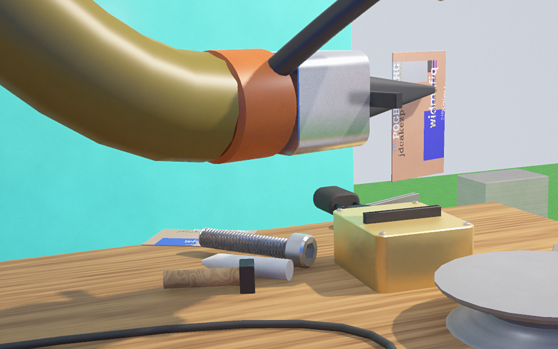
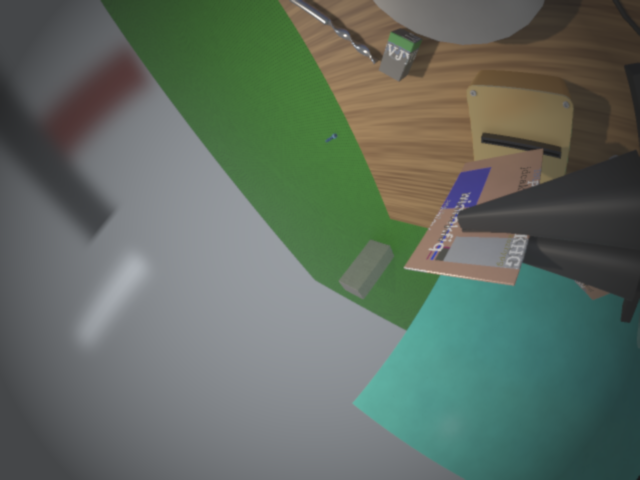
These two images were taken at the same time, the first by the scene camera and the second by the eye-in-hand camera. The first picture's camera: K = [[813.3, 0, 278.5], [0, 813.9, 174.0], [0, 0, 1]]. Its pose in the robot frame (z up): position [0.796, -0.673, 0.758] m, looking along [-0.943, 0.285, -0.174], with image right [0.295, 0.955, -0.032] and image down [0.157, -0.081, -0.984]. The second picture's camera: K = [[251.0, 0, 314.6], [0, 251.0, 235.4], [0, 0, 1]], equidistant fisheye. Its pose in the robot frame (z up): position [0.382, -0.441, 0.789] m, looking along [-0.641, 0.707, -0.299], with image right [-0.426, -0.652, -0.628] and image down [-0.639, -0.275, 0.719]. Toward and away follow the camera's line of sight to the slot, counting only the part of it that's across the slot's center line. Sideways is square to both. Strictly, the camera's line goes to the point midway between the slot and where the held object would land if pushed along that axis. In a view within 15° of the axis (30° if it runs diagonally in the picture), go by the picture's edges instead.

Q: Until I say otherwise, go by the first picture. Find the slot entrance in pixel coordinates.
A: (402, 209)
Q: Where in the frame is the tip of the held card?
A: (418, 176)
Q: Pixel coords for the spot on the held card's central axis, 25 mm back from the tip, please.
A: (418, 141)
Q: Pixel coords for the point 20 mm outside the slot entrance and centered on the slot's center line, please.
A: (402, 181)
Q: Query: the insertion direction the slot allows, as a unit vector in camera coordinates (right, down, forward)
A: [0.03, 0.98, 0.17]
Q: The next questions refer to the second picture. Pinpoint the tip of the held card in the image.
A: (502, 156)
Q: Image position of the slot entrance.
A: (520, 147)
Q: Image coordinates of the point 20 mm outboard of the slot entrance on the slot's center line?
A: (517, 163)
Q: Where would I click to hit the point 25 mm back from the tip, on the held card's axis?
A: (493, 181)
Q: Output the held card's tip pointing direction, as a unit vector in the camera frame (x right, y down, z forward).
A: [0.64, -0.71, 0.29]
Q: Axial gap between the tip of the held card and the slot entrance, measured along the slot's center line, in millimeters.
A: 22.9 mm
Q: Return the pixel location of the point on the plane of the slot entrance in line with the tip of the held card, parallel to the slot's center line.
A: (507, 138)
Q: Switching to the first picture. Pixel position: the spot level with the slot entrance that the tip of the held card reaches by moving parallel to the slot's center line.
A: (418, 209)
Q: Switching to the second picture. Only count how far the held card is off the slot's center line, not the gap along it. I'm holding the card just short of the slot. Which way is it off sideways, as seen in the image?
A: Left.
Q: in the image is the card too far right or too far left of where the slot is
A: too far left
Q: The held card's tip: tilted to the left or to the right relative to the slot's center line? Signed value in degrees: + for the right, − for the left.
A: +1
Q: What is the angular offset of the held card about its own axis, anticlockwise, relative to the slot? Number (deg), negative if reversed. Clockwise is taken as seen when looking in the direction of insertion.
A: +23
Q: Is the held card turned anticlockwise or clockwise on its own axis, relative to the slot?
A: Anticlockwise
